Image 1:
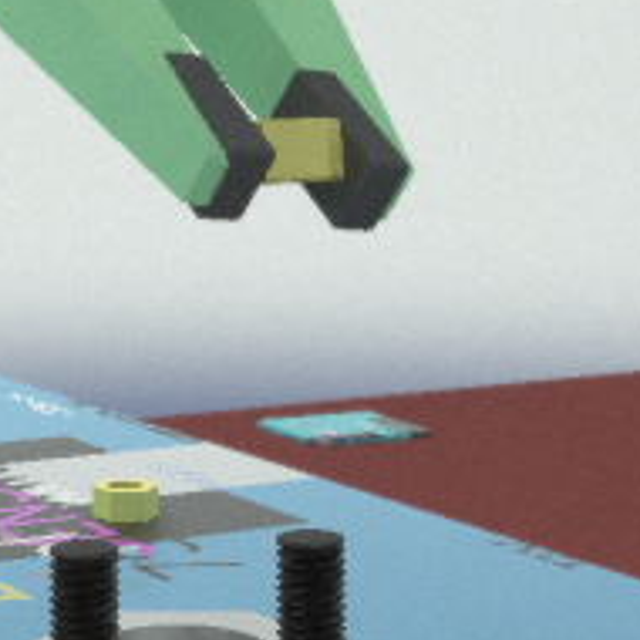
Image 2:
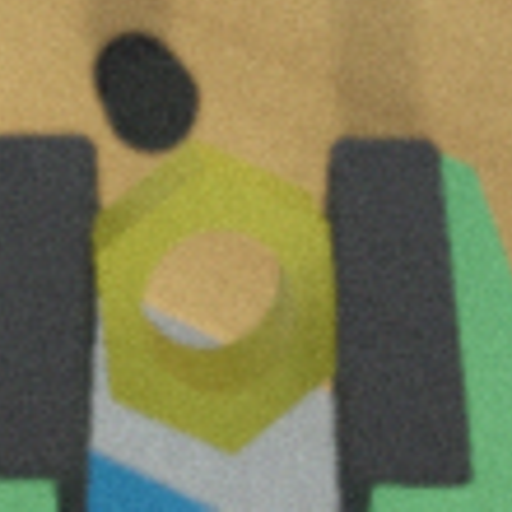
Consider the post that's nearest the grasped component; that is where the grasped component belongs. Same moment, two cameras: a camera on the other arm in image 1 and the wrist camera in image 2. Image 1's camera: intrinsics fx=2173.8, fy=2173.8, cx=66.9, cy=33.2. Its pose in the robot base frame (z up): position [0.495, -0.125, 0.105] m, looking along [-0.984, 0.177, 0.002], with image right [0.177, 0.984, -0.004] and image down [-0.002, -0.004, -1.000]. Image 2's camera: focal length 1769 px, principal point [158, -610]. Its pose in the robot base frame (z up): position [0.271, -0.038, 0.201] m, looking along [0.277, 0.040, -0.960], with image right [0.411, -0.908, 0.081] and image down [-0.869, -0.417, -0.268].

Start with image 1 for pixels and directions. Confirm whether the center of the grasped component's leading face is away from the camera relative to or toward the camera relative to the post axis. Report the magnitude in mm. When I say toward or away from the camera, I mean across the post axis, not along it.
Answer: Away, 3.4 mm

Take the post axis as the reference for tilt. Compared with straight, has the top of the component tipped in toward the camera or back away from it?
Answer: It has tipped 5 degrees back away from the camera.

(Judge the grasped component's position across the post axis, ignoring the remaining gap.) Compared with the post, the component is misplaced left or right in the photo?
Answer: Left

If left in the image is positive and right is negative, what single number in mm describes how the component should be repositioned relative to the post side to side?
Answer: -3.0 mm

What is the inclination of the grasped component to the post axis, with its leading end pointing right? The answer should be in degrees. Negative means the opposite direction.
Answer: 4
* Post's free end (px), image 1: [310, 536]
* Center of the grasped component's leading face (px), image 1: [282, 182]
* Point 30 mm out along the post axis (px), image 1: [309, 268]
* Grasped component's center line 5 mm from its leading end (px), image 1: [278, 138]
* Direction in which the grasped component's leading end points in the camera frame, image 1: [0.07, 0.99, -0.10]
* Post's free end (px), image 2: [152, 104]
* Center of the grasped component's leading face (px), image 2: [207, 269]
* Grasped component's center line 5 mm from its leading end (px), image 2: [216, 299]
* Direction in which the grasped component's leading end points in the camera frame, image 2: [-0.07, 0.15, 0.99]
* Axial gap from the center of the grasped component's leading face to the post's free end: 39.4 mm
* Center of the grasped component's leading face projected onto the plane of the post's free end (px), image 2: [154, 165]
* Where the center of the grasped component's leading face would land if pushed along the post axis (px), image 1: [283, 528]
